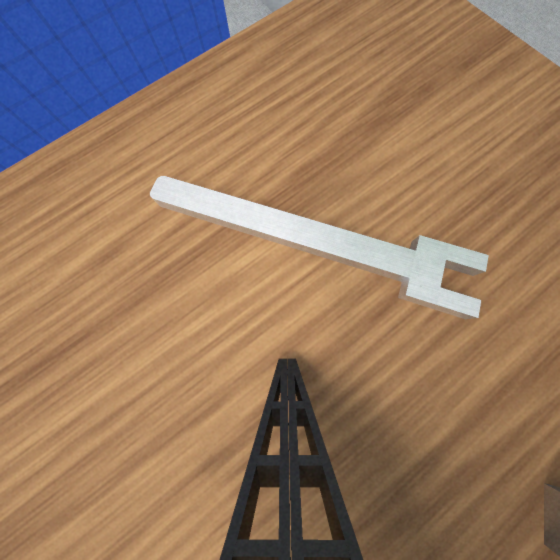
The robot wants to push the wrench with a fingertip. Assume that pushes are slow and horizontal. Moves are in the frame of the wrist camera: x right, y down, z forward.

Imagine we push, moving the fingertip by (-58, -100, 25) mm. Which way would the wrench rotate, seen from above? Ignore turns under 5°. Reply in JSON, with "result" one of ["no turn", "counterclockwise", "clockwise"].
{"result": "clockwise"}
